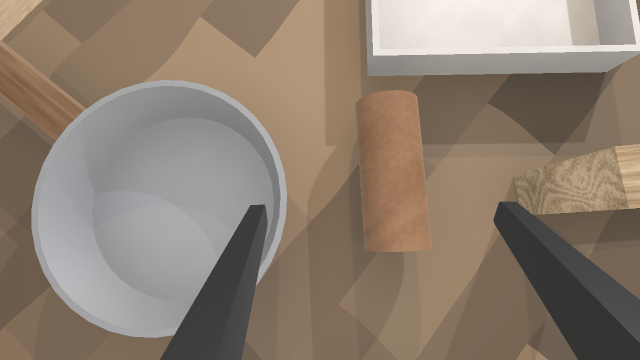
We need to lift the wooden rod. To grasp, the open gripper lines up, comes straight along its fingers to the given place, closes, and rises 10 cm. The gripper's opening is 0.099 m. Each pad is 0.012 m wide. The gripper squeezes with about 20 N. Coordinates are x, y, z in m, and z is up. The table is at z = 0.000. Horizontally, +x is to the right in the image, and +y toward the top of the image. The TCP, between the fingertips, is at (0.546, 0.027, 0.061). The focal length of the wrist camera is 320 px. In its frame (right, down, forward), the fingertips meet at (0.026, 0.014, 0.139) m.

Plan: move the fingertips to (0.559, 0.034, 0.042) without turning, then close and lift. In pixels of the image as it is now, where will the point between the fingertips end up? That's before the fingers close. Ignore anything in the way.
(399, 200)

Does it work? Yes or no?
No
